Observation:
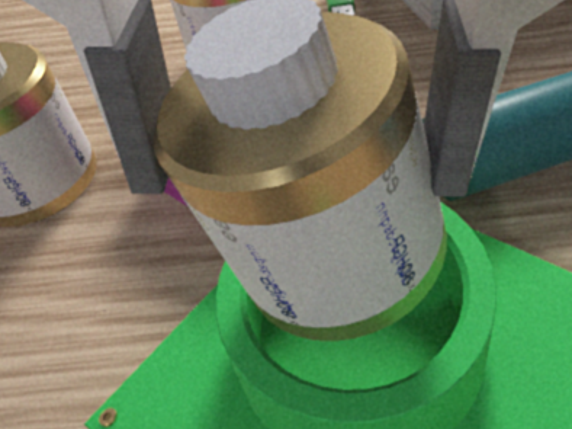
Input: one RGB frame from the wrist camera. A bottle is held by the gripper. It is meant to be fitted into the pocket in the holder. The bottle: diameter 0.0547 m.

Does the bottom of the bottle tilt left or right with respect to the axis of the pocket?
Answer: right
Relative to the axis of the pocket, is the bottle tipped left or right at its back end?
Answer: left
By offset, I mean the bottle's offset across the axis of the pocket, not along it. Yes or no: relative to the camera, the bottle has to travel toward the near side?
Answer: Yes
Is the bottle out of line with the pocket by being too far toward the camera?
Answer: No
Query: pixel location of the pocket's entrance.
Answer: (352, 279)
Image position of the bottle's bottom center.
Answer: (345, 249)
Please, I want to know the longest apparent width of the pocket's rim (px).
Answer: 218 px
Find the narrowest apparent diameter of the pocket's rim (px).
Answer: 186 px
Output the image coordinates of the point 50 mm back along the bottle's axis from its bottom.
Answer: (285, 110)
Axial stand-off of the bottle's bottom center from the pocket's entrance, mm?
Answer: 12.3 mm
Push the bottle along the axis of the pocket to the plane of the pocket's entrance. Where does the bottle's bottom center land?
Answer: (348, 276)
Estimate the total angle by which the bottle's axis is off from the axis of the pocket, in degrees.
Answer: 10°
